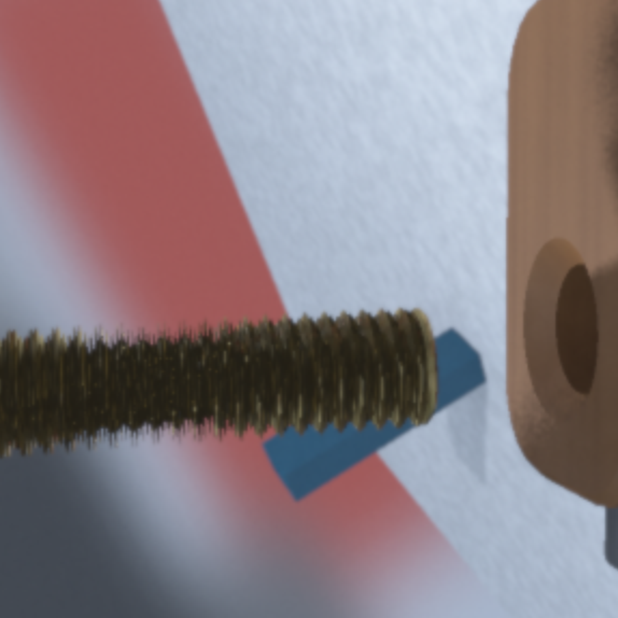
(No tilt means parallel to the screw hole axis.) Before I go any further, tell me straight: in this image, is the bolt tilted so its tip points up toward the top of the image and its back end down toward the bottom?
Yes

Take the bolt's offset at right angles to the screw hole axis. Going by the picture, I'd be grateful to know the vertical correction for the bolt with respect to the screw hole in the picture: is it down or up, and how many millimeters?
Up, 2.2 mm

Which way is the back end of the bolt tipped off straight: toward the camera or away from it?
The back end is tipped away from the camera.

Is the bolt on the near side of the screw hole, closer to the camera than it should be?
No

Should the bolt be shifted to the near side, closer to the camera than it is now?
Yes

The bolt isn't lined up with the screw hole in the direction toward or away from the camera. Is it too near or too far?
Too far
